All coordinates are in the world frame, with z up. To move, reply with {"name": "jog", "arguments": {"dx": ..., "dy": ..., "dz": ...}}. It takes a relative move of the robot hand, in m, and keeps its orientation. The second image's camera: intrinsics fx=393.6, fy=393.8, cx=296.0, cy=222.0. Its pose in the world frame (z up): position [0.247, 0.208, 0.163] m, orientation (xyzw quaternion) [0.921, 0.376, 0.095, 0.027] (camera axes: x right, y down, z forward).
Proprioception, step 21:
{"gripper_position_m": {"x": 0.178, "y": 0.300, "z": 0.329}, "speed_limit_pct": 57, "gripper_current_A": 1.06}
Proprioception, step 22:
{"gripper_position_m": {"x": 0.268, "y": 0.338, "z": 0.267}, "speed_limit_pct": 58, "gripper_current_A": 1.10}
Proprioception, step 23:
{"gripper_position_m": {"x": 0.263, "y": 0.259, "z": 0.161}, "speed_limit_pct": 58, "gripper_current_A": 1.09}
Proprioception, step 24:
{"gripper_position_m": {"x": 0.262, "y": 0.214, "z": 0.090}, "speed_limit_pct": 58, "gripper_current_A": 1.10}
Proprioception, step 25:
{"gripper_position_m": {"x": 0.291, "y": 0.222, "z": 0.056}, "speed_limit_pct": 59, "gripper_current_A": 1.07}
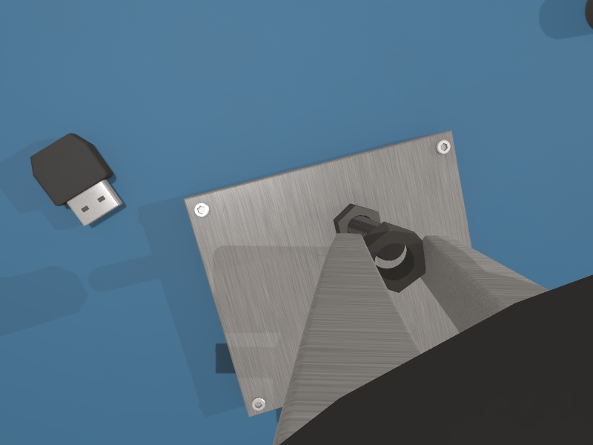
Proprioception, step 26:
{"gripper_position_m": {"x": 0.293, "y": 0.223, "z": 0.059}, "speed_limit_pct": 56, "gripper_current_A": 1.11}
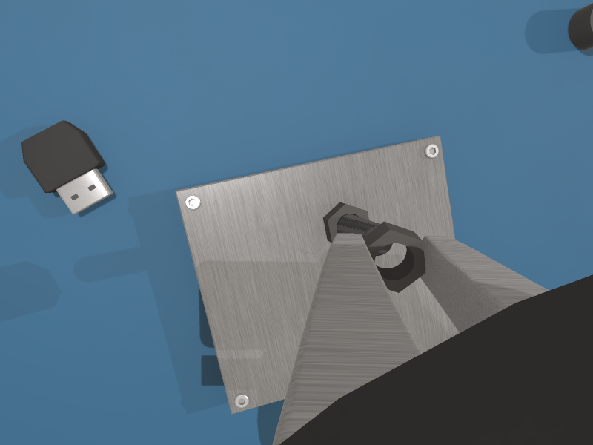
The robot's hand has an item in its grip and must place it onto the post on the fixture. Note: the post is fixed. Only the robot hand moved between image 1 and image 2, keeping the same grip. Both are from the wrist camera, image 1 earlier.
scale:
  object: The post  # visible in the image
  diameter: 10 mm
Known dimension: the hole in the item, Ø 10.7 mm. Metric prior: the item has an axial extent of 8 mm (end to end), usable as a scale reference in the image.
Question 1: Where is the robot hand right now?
{"x": 0.293, "y": 0.223, "z": 0.059}
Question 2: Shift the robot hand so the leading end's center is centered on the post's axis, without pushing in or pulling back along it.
{"name": "jog", "arguments": {"dx": -0.001, "dy": 0.001, "dz": 0.000}}
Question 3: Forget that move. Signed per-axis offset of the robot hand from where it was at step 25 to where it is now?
{"x": 0.002, "y": 0.001, "z": 0.003}
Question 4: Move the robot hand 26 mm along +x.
{"name": "jog", "arguments": {"dx": 0.026, "dy": 0.000, "dz": 0.000}}
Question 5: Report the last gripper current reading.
1.11 A
